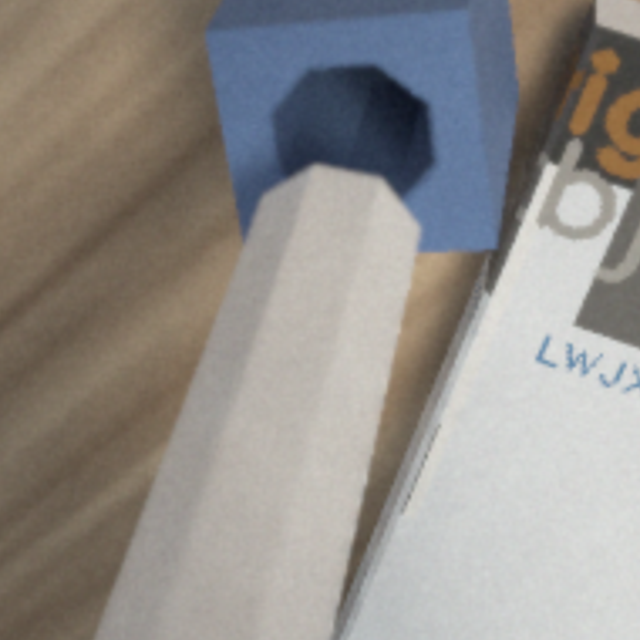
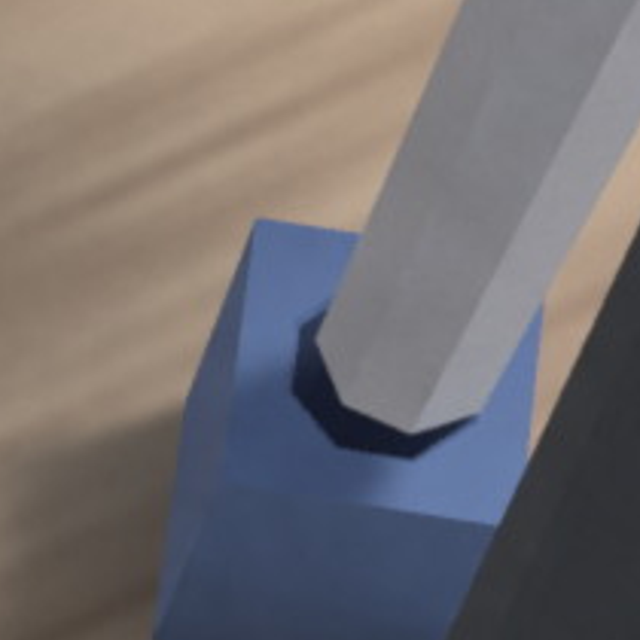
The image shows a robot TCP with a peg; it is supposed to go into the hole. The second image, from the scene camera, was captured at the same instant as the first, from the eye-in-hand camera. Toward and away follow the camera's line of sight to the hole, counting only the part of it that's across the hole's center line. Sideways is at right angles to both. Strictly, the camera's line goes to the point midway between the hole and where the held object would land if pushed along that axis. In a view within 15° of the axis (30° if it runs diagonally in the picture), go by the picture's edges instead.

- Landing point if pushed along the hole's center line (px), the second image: (380, 409)
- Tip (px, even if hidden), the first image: (338, 232)
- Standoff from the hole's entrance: 8.1 mm
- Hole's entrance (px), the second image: (386, 370)
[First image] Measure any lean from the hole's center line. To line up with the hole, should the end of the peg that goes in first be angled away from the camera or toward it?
away
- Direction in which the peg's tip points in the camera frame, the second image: [0.05, 0.28, 0.96]
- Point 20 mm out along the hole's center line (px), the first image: (302, 293)
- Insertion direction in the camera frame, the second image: [0.02, 0.32, 0.95]
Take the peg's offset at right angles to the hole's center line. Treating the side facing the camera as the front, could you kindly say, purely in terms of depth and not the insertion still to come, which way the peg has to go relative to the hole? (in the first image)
Toward the front
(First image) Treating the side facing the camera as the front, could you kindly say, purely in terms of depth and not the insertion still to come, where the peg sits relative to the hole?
Behind it
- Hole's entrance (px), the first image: (351, 141)
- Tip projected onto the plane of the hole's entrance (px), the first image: (355, 175)
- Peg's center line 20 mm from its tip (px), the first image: (280, 426)
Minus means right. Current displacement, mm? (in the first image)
-0.9 mm
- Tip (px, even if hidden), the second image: (410, 349)
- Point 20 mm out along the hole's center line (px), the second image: (464, 210)
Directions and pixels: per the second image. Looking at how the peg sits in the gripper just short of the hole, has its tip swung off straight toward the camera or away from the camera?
Its tip has swung 3° away from the camera.
